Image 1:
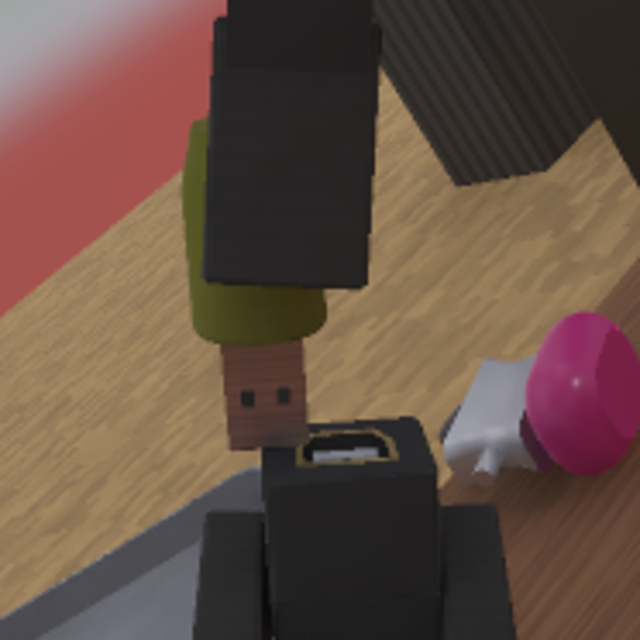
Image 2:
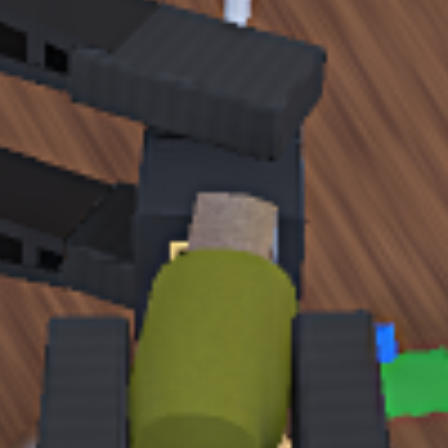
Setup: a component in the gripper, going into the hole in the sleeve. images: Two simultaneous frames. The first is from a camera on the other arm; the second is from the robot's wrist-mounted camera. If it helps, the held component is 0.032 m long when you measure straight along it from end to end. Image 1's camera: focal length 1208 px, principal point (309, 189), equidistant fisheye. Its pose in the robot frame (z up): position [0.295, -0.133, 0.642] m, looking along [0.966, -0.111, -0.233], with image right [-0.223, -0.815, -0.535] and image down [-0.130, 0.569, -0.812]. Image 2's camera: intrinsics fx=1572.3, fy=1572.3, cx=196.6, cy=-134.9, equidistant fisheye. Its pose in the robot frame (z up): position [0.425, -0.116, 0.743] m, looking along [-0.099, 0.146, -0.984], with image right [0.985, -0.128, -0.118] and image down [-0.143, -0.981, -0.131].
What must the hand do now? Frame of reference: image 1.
Swing the component's tail end 5 deg away from the viewer, pivoting on its tip. Move the component 7.7 mm to the right and 1.7 mm toward the viewer. Then push it straight in.
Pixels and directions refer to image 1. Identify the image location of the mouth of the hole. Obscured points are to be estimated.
(344, 447)
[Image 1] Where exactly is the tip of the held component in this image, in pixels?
(268, 434)
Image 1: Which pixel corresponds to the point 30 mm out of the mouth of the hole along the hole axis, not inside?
(328, 151)
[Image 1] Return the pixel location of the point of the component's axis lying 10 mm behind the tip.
(261, 343)
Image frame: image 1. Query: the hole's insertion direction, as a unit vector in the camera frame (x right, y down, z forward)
[0.06, 0.99, 0.15]
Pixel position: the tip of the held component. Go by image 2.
(238, 227)
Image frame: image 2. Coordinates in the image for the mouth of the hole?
(217, 284)
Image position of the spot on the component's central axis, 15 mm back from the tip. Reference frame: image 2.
(221, 326)
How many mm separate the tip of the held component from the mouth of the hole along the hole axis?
1.2 mm
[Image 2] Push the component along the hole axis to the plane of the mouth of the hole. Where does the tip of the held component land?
(238, 220)
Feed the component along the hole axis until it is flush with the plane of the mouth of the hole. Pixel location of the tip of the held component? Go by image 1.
(268, 446)
